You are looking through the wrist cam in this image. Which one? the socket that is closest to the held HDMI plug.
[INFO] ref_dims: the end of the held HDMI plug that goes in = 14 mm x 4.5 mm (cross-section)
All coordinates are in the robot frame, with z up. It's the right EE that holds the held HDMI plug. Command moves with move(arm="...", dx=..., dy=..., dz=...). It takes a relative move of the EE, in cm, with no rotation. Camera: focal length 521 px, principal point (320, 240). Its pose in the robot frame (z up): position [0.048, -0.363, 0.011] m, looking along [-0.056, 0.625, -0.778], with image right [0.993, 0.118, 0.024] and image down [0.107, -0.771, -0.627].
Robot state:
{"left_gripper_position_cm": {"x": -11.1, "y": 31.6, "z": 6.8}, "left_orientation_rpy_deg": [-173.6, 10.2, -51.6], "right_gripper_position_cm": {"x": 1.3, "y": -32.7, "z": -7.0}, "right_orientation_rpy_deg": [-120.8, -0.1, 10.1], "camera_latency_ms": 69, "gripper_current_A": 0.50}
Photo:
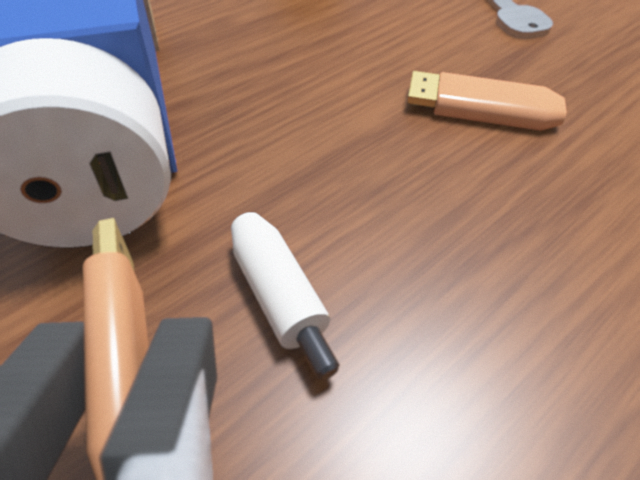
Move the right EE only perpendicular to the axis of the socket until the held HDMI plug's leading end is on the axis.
move(arm="right", dx=0.0, dy=0.0, dz=0.0)
